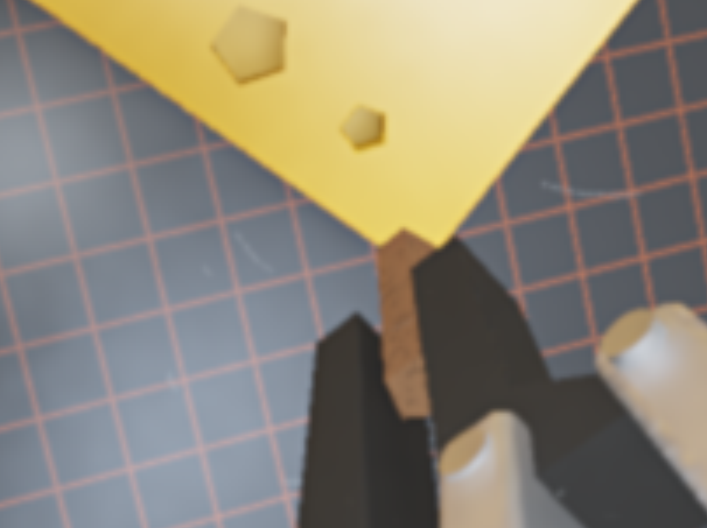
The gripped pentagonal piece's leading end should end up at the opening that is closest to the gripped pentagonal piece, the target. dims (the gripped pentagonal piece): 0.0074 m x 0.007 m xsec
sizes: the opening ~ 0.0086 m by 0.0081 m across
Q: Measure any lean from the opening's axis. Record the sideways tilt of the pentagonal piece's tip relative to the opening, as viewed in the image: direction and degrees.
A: Right, 5°
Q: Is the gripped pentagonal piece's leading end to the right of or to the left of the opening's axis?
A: Left
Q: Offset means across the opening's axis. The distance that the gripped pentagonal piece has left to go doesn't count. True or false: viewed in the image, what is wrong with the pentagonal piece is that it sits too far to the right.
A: False
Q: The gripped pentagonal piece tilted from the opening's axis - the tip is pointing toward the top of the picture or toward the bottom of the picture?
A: Up
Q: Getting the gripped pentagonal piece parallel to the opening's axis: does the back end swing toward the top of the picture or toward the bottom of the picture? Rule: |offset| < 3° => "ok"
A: Up
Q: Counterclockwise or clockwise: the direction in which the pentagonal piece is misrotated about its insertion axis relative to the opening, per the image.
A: clockwise
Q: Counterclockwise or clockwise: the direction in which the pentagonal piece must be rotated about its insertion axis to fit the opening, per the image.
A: counterclockwise
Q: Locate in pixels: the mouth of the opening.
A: (365, 129)
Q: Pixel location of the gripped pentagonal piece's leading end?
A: (405, 255)
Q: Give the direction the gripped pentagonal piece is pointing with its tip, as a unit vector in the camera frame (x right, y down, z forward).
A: [0.00, -0.43, 0.90]
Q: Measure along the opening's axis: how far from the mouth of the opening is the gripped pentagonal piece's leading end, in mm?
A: Can't tell exactly from nearly end-on: roughly 63 to 88 mm. A side view would help.
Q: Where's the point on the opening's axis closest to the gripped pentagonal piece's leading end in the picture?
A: (435, 254)
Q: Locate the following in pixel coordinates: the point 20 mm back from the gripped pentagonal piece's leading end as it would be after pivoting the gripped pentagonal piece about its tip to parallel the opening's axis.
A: (430, 306)
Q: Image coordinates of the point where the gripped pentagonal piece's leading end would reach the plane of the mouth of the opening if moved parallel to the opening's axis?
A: (344, 129)
